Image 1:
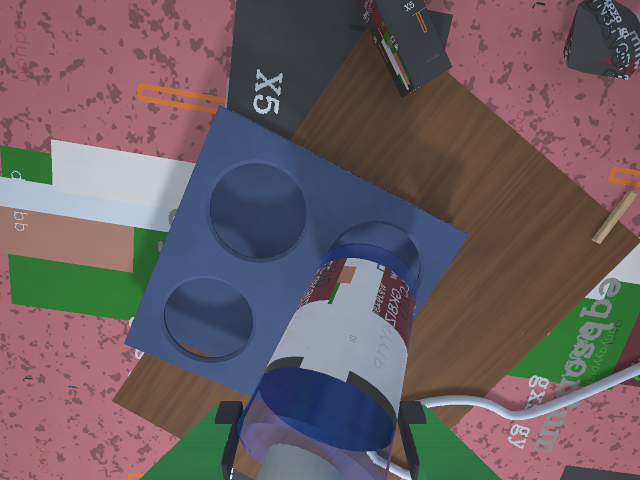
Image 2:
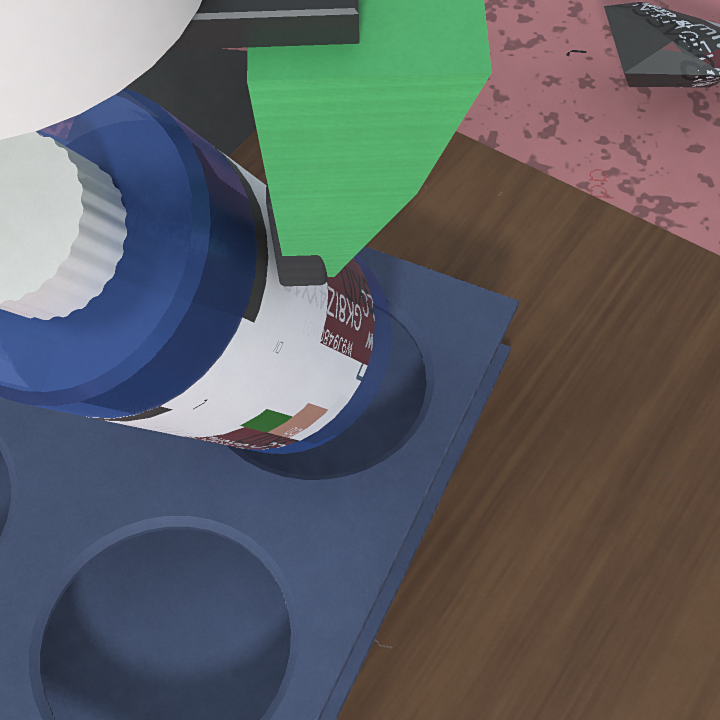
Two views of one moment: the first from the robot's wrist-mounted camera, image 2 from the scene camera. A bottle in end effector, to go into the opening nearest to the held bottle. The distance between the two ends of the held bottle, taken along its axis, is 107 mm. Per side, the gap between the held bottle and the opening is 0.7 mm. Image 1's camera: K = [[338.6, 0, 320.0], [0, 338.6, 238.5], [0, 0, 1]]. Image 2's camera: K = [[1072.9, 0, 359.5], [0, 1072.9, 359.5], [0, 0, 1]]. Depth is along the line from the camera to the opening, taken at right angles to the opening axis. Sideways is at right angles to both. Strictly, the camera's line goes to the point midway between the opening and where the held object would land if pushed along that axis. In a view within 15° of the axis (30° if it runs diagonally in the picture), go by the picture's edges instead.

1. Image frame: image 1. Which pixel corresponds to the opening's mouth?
(374, 269)
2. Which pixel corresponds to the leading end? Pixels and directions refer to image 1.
(367, 281)
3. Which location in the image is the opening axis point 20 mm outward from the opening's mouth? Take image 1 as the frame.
(380, 282)
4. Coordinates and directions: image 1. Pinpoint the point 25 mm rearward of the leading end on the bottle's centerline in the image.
(355, 314)
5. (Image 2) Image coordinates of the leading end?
(287, 342)
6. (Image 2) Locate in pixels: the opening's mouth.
(317, 375)
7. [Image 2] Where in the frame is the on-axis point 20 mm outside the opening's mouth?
(313, 330)
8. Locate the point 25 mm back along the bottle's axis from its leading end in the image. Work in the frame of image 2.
(242, 322)
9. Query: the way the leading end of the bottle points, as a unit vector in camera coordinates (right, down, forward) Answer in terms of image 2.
[0.34, 0.17, 0.93]
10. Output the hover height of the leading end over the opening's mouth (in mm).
16.4
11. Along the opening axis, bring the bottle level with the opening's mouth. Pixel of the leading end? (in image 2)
(292, 378)
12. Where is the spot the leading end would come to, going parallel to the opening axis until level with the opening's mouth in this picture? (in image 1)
(363, 270)
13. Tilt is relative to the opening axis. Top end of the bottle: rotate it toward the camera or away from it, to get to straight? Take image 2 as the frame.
Away
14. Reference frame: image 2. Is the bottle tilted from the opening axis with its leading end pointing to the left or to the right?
right
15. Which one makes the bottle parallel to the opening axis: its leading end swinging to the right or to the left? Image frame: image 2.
left
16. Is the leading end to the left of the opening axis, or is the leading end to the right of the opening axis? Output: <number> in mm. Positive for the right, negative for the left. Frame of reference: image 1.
-6.3
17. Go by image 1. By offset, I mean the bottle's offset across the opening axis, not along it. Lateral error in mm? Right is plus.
-6.3 mm
